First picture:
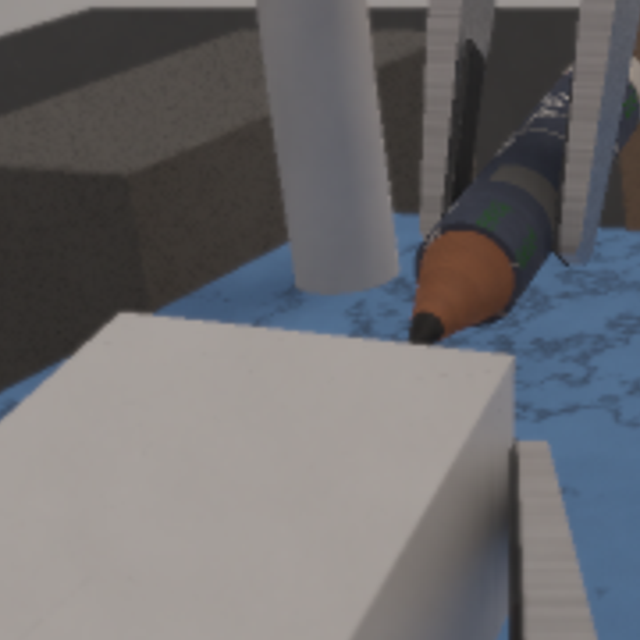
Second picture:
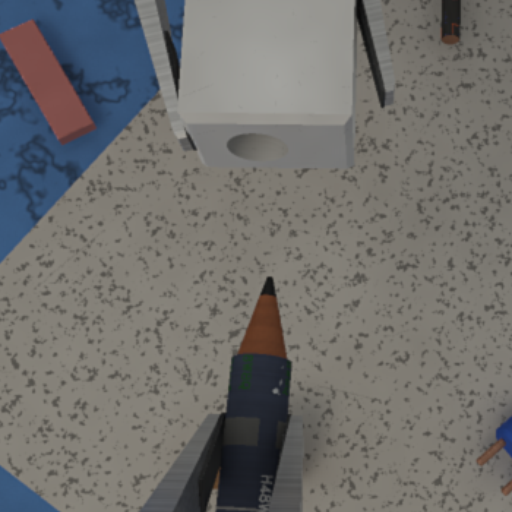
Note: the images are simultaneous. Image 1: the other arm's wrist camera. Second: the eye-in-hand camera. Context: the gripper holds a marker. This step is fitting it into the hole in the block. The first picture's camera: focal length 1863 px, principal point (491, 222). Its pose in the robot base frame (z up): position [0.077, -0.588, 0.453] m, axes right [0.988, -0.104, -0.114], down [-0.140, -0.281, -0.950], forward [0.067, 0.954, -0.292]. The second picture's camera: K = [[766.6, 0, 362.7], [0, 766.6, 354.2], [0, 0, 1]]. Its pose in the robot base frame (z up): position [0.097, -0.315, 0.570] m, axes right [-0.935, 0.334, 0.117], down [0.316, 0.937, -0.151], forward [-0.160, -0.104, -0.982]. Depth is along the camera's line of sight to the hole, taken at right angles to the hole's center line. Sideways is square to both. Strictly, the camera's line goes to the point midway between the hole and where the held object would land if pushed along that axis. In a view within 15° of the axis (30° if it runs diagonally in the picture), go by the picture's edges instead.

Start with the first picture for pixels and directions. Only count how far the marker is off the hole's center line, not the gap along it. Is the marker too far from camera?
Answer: Yes

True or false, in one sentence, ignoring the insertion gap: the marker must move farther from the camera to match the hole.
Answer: False, it must not move farther from the camera.

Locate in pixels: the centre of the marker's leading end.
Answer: (412, 346)

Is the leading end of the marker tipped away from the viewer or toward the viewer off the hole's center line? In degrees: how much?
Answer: Away, 3°

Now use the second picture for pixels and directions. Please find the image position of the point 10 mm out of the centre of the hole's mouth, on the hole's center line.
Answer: (255, 182)

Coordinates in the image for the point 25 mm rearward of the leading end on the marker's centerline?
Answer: (261, 368)

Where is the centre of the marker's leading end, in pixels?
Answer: (270, 277)

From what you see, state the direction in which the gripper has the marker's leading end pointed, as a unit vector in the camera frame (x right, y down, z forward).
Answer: [0.06, -0.97, 0.23]

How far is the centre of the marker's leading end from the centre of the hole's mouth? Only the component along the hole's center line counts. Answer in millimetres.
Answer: 35 mm

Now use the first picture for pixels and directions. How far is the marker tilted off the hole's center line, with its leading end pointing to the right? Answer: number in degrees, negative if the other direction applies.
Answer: -1

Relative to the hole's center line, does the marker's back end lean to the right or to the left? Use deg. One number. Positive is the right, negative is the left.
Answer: 1

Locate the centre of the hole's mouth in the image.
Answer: (357, 456)

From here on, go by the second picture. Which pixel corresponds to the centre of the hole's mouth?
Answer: (257, 147)

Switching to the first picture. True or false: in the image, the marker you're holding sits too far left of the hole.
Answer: True

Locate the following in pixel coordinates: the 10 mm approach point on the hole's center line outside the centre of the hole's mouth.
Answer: (384, 415)

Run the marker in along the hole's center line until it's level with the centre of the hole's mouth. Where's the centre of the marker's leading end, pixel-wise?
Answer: (320, 477)

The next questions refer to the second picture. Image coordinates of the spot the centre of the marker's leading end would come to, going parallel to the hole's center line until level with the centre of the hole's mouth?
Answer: (275, 153)
